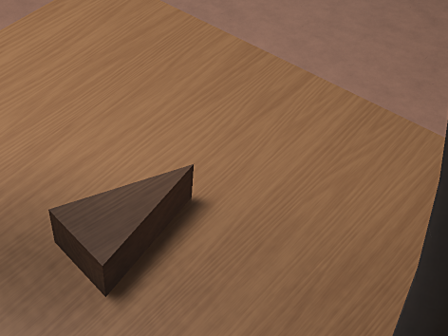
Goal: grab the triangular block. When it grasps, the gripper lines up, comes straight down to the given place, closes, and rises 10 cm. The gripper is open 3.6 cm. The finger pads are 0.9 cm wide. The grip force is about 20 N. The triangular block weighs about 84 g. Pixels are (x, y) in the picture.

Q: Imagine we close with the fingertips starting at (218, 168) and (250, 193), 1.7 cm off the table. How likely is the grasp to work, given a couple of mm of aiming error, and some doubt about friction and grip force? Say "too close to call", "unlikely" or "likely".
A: unlikely
